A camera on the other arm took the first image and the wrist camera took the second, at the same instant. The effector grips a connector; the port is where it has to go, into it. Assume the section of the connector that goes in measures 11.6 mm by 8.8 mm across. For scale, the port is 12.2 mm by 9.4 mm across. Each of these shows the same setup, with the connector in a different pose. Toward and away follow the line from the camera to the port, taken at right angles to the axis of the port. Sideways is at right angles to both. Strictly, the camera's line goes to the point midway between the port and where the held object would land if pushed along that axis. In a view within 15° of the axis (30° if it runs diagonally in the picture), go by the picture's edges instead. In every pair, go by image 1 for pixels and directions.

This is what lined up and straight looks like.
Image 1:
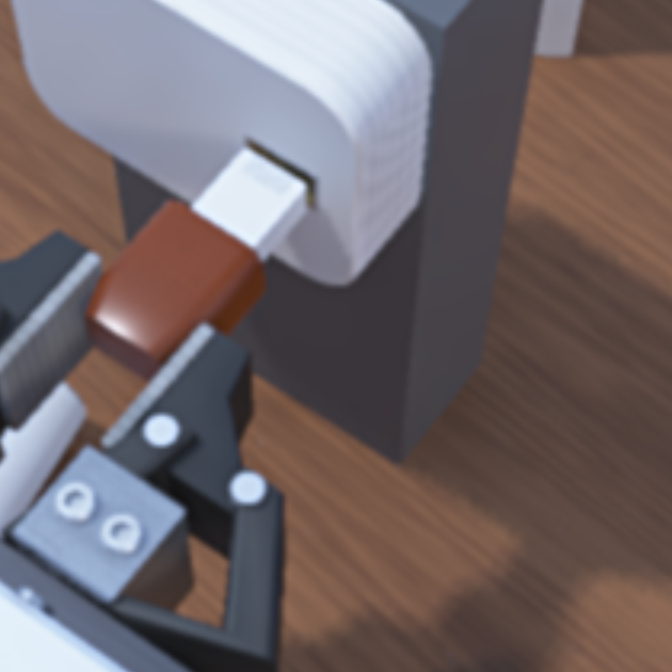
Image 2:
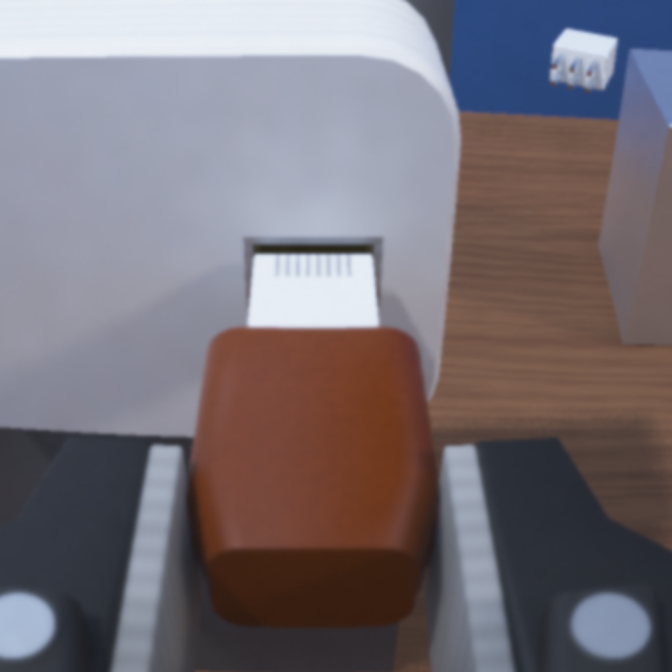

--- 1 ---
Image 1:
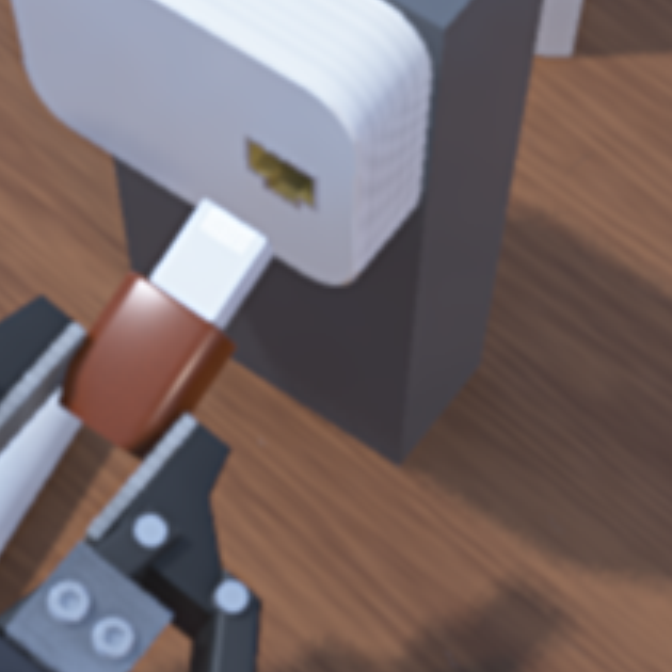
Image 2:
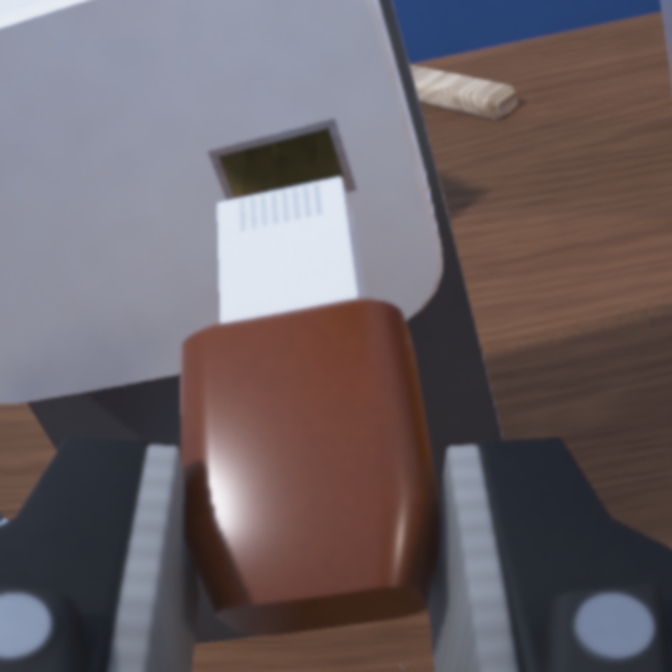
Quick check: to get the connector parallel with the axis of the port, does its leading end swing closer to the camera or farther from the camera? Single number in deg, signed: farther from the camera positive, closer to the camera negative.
19
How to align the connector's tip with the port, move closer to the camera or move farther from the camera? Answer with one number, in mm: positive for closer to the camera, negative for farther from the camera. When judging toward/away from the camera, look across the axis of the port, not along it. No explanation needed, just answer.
-2.9

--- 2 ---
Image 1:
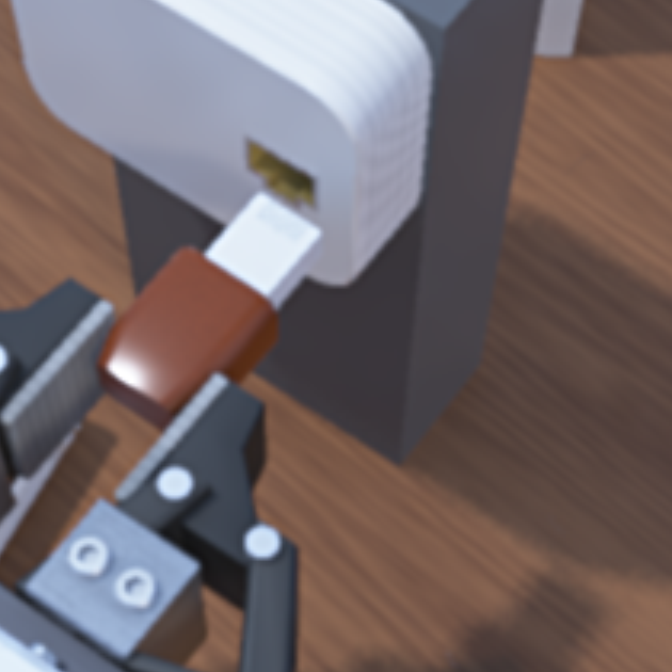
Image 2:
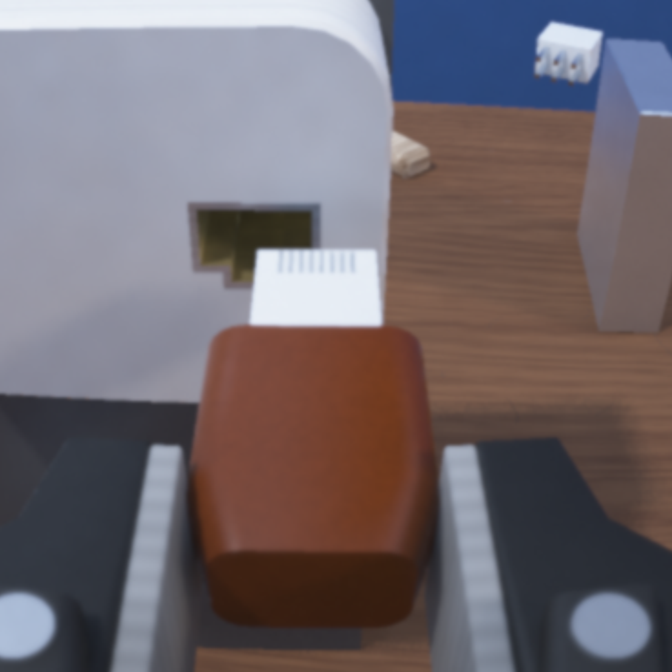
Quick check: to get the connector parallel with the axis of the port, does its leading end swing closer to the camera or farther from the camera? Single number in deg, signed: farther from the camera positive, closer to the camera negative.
1

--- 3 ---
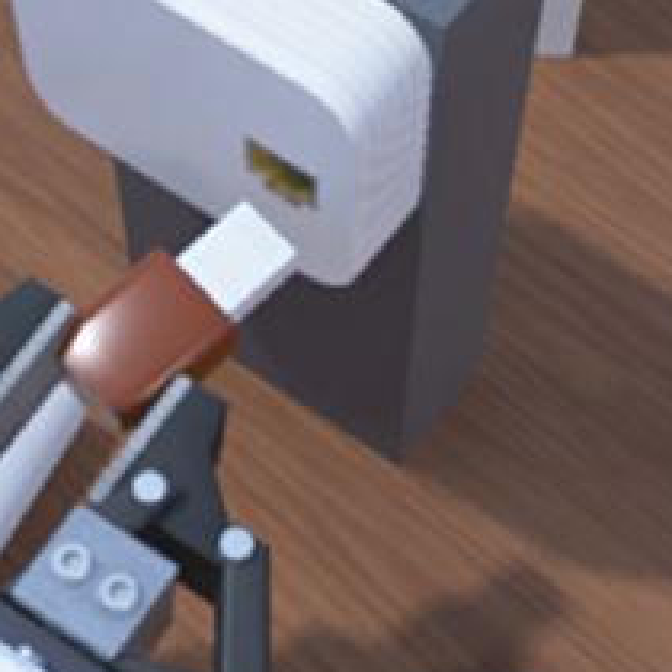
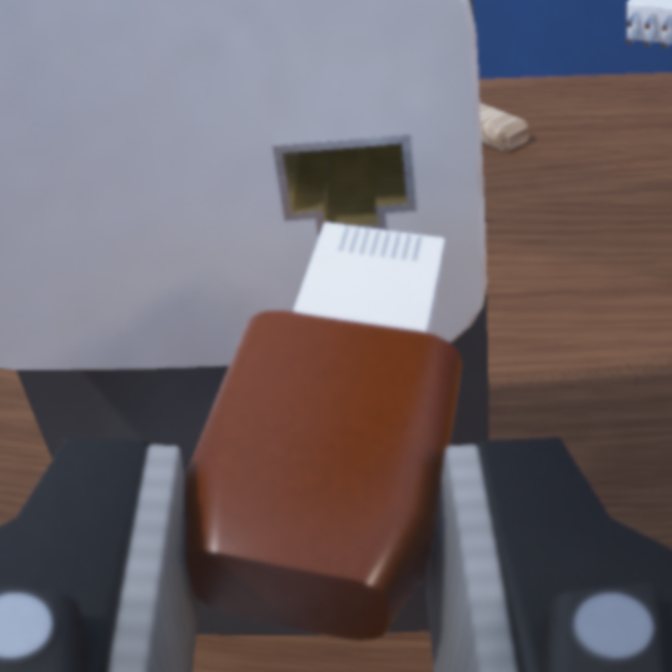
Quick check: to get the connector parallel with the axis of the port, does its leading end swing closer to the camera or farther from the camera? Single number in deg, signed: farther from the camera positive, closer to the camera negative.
11
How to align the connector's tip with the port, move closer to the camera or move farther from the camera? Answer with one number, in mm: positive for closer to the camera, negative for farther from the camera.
2.9

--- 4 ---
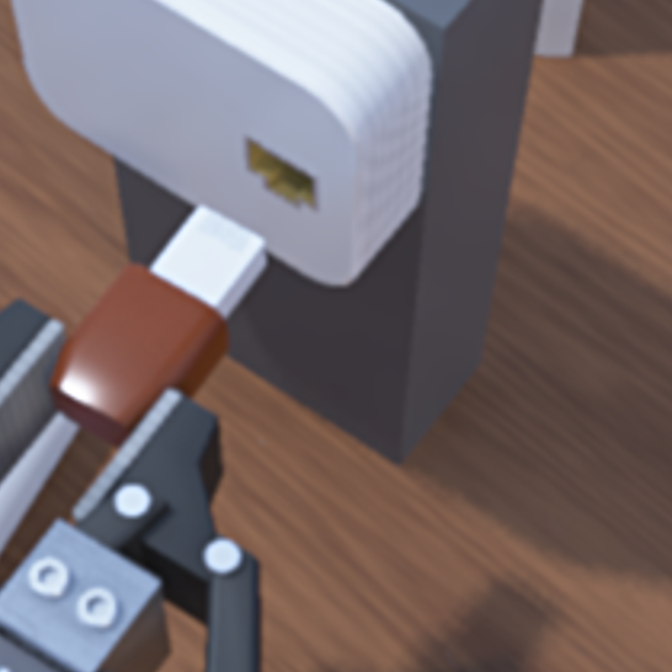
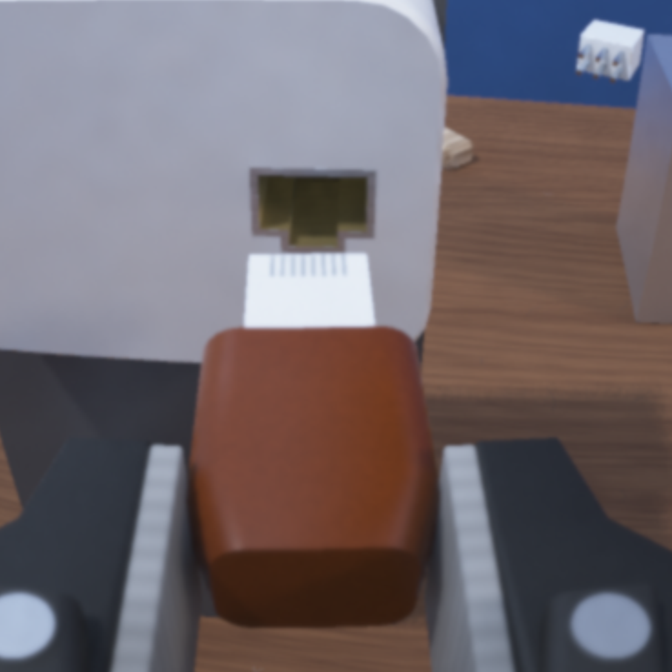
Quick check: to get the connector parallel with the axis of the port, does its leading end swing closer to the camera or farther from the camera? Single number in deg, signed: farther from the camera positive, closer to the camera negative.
-1
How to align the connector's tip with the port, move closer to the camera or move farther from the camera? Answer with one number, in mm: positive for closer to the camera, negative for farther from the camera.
1.3
